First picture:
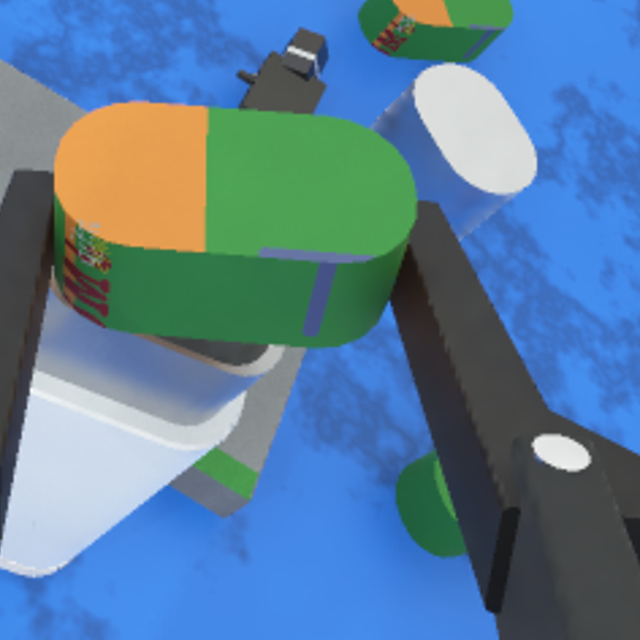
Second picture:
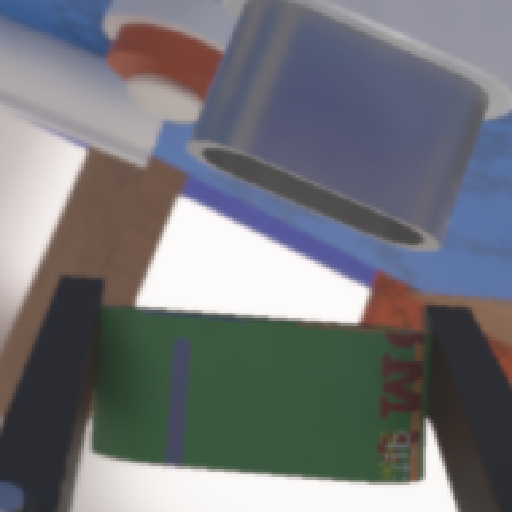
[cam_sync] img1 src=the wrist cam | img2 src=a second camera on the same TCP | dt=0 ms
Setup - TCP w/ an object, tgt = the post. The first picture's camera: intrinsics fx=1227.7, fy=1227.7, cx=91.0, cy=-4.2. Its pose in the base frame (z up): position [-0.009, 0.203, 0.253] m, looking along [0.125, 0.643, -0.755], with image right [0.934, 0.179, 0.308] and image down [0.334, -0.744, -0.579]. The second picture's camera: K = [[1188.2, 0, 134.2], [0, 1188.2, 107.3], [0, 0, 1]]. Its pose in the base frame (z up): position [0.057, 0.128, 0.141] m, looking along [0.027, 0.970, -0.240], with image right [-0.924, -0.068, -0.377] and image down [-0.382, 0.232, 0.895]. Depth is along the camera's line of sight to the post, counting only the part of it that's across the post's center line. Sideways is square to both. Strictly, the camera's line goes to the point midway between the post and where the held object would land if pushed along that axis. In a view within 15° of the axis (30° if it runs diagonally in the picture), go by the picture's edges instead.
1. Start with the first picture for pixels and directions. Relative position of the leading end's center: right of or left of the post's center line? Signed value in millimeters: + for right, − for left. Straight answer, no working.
+2.9
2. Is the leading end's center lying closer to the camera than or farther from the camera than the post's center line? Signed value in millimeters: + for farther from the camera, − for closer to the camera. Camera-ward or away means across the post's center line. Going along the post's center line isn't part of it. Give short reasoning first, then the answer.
The first picture: leading end at (219, 266), post at (167, 291)
The second picture: leading end at (264, 317), post at (311, 197)
Let g be the gap along the axis, d the offset away from the first picture's camera, and s the offset to the right in the first picture
s ≈ 2.9 mm
In the first picture it looks 6.7 mm out along the axis: 0.53 g + 0.85 d - 0.01 s = 6.7
In the second picture it looks 16.4 mm out along the axis: 0.97 g + 0.18 d - 0.14 s = 16.4
Solving: g = 17.9 mm, d = -3.3 mm
Final answer: -3.3
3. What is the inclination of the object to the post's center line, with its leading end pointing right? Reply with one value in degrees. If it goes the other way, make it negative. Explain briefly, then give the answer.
Leading end at (219, 266)
10 mm back along its center line: (227, 218)
If it were straight, that would be at (252, 231)
The difference has a component of 27.6 px left
At about 8.63 px/mm, that's 27.6 / 8.63 = 3.2 mm
Its tail end leans asin(3.2 / 10) = 19° that way, so its leading end points right
Final answer: +19
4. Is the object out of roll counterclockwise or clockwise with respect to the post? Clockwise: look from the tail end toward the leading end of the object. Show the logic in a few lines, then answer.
Across its leading end, its midline runs from (54, 253) to (387, 280)
Matched to the post, that would run from (59, 232) to (387, 301)
So it's rolled about 9° counterclockwise
Final answer: Counterclockwise
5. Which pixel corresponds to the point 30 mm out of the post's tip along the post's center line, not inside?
(256, 190)
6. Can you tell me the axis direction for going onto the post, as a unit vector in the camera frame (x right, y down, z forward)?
[-0.31, 0.58, 0.76]
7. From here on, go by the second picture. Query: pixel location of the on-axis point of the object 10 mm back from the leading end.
(259, 398)
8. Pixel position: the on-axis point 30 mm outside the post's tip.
(231, 411)
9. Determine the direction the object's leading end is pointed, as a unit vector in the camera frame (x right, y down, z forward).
[0.08, -0.99, 0.14]
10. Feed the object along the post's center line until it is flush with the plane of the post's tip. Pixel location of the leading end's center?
(312, 189)
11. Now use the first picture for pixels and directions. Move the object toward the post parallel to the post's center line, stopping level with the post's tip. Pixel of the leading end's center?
(168, 320)
